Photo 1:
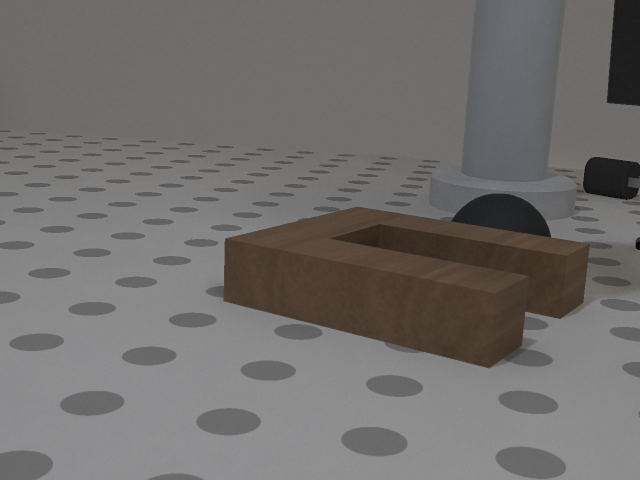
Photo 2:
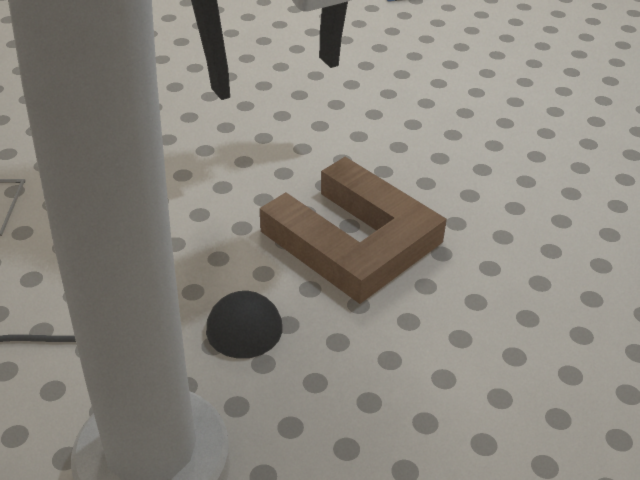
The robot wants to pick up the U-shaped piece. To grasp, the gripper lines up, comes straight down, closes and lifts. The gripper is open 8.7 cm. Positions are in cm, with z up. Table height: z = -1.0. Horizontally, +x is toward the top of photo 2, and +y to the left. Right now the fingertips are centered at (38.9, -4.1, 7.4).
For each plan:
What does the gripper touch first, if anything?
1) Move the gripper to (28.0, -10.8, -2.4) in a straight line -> The U-shaped piece
